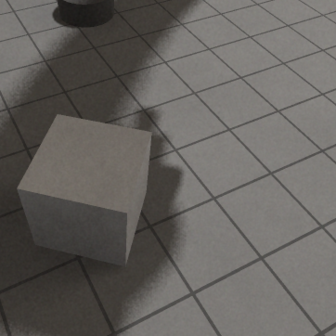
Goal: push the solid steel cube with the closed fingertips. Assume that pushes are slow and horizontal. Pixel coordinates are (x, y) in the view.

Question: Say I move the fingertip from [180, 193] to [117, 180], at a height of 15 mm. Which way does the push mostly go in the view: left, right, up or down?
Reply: left

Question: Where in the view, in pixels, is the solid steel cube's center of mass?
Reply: [91, 190]

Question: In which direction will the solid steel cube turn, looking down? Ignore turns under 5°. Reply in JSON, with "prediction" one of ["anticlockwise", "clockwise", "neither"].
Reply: {"prediction": "anticlockwise"}
